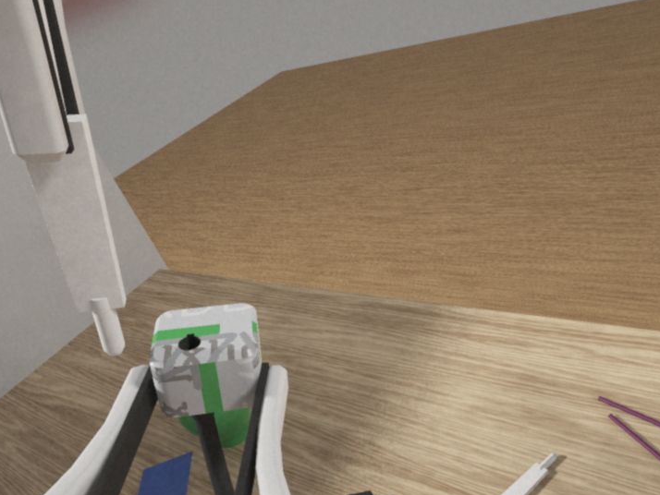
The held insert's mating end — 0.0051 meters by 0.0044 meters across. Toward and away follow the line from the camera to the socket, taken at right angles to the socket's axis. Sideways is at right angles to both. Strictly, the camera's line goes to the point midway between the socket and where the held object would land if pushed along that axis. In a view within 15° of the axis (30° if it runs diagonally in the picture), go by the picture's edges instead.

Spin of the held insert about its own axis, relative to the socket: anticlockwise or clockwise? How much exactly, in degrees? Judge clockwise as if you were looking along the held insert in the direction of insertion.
anticlockwise, 2 degrees

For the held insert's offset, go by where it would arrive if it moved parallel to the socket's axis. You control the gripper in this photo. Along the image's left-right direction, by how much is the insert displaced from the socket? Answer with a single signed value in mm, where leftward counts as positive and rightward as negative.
+15.1 mm

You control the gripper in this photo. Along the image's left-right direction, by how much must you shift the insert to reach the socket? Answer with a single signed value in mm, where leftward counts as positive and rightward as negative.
-15.1 mm

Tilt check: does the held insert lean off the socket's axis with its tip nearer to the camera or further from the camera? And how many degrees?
further, 1 degree

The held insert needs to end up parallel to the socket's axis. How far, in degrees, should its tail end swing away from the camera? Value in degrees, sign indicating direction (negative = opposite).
+1
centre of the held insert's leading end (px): (115, 351)
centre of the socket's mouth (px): (189, 342)
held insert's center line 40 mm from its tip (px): (68, 185)
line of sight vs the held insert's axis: 51 degrees
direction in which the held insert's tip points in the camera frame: [-0.01, 0.85, 0.53]

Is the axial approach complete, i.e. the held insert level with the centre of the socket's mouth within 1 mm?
yes
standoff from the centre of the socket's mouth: 0.2 mm
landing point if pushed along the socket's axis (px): (115, 351)
